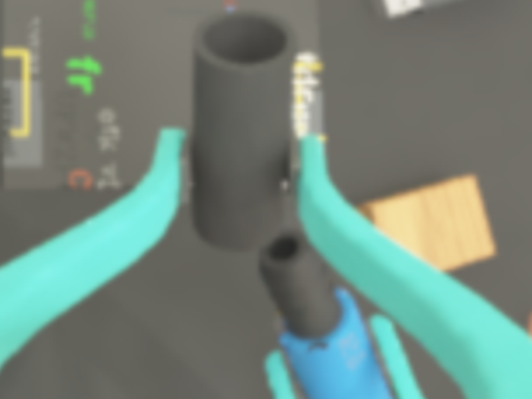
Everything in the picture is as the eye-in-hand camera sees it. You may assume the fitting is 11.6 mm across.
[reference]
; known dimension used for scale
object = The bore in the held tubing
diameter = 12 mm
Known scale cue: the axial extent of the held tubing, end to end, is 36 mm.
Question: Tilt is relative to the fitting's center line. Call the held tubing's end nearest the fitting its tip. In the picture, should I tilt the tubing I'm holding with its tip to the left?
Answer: No
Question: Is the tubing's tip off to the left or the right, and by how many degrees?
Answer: The left, 20°
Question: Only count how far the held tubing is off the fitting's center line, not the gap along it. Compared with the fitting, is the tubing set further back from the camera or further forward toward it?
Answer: Further forward
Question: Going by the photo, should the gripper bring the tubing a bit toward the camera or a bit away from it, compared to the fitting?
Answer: A bit away from the camera, 2.5 mm.
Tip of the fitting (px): x=283, y=248
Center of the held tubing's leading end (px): x=237, y=219
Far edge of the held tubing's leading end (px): x=224, y=188
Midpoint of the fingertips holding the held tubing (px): x=240, y=148
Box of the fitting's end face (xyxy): [258, 228, 308, 268]
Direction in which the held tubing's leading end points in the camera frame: [-0.03, 0.77, 0.64]
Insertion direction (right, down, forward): [0.32, 0.72, 0.61]
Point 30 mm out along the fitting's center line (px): x=227, y=124
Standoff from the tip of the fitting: 1.32 cm
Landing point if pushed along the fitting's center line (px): x=261, y=270
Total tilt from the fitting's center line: 21°
